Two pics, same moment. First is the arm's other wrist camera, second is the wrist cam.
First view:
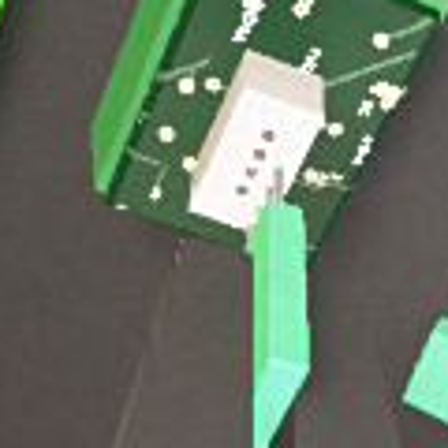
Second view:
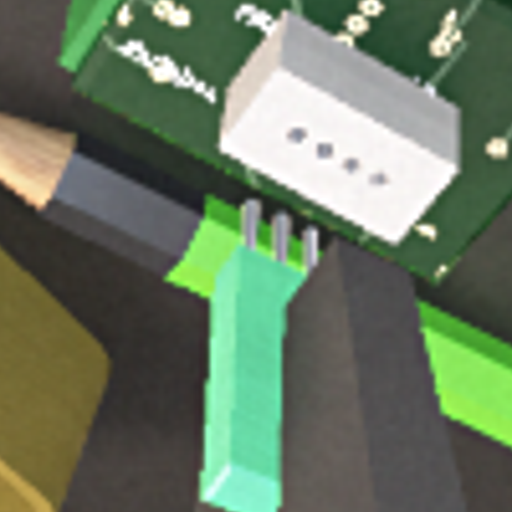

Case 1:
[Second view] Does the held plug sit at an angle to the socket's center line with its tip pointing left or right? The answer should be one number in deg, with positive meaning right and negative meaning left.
-3
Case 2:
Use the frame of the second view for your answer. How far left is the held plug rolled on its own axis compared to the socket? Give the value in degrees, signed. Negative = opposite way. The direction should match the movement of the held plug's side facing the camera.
2
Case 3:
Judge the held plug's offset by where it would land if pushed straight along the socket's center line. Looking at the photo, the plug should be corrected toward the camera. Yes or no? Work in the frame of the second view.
No
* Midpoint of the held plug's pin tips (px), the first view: (264, 198)
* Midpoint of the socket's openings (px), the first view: (254, 164)
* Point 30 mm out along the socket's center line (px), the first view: (248, 338)
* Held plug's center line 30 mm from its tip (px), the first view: (265, 409)
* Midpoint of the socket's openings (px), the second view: (338, 158)
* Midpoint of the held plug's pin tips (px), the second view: (296, 225)
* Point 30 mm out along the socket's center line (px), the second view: (317, 417)
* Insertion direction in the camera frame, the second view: [0.06, -0.65, 0.75]
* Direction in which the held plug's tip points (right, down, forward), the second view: [0.00, -0.65, 0.76]
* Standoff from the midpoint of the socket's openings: 11 mm
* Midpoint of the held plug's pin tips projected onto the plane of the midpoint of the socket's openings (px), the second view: (305, 140)
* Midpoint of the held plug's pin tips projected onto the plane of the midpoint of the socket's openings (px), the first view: (266, 141)
